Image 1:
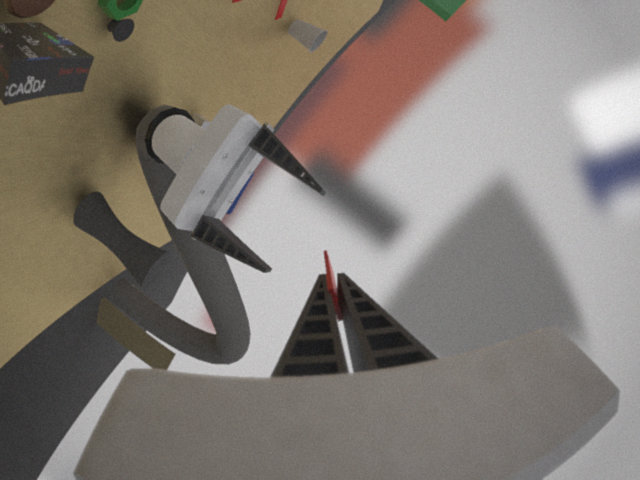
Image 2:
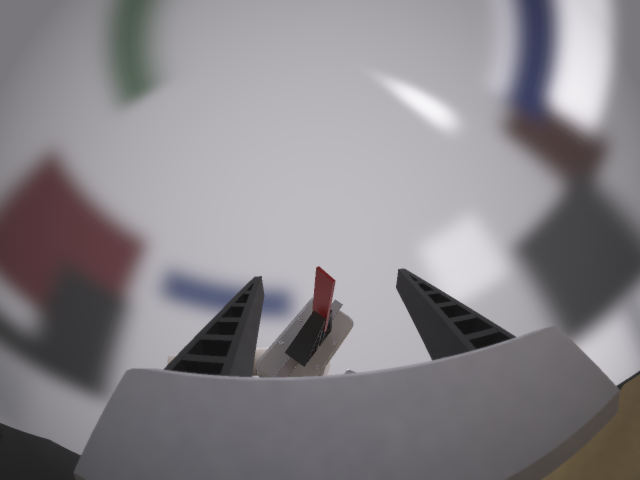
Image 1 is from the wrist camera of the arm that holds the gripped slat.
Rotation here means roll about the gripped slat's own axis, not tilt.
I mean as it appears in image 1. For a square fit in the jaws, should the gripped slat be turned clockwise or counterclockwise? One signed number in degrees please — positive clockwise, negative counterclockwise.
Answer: 15
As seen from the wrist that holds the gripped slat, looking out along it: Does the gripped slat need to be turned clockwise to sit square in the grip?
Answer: Yes
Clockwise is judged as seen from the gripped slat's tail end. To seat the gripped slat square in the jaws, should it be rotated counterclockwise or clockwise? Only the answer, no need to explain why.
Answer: Clockwise
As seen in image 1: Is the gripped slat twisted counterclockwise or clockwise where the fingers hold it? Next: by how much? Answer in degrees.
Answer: 15 degrees counterclockwise
